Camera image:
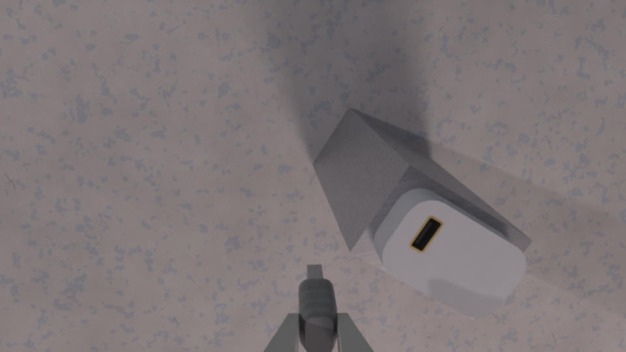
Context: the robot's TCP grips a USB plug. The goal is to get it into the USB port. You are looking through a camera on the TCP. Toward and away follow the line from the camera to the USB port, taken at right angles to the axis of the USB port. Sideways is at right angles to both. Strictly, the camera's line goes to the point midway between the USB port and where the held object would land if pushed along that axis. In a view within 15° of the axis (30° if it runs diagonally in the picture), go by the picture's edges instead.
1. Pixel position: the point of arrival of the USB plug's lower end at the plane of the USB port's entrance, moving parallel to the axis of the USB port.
(303, 240)

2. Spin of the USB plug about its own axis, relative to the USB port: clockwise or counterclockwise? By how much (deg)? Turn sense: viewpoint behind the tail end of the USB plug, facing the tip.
33° counterclockwise

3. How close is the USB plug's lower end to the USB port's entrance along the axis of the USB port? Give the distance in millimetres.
30.6 mm

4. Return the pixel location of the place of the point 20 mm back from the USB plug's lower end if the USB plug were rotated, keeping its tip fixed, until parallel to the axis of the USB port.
(323, 318)

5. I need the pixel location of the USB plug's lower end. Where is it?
(314, 282)

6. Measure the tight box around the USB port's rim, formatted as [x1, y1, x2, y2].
[410, 217, 441, 251]

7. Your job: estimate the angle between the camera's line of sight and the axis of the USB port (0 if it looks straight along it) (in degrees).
30

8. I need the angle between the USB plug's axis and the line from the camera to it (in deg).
26

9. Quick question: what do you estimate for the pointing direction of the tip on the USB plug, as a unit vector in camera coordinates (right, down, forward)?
[-0.04, -0.25, 0.97]

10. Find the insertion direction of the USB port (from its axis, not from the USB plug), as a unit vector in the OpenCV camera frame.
[-0.12, -0.30, 0.95]

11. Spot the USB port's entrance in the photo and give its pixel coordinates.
(426, 234)

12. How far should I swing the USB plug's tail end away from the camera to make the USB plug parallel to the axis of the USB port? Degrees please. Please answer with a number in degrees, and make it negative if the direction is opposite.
4

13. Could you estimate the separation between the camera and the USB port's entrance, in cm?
20.2 cm

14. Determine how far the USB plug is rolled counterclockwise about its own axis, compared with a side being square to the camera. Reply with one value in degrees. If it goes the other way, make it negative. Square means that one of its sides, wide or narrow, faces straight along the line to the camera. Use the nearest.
-4

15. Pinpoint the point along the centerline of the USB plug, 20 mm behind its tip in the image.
(317, 315)
